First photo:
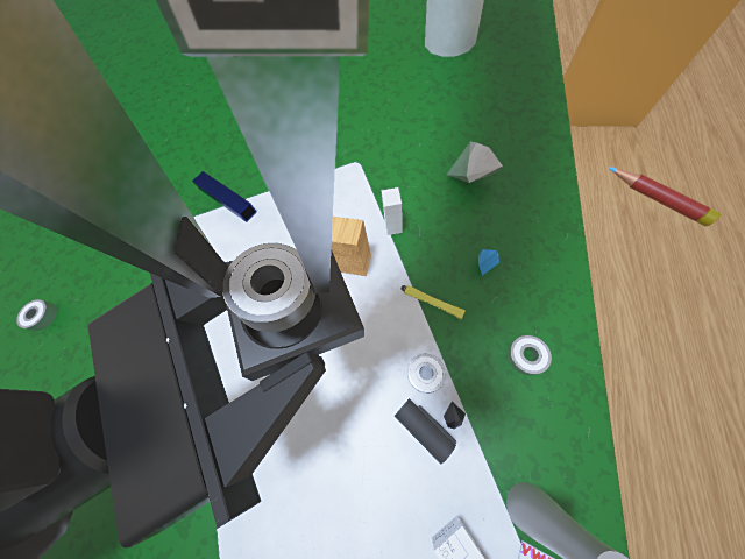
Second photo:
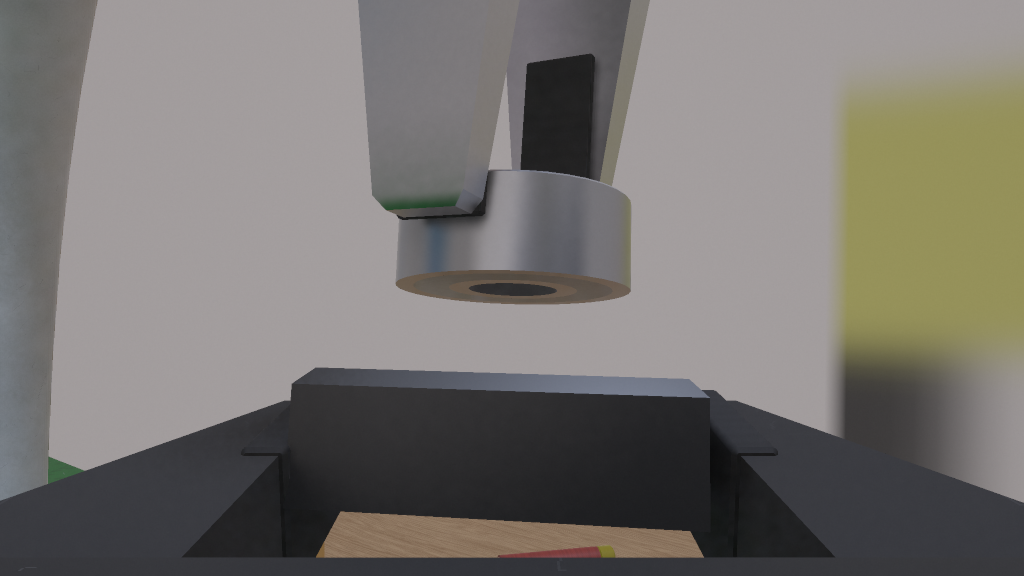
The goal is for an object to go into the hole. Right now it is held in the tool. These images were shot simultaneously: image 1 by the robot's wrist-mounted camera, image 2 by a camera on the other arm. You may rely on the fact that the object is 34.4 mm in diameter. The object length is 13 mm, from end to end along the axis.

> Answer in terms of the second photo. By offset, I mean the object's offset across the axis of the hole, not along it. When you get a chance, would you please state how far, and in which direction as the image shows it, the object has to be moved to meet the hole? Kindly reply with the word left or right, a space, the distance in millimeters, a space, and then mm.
right 2.0 mm
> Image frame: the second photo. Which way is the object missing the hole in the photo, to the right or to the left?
It's missing it to the left.
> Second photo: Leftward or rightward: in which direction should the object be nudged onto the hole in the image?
Rightward
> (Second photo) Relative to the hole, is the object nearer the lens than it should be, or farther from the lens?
Farther
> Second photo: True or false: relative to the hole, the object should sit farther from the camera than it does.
False
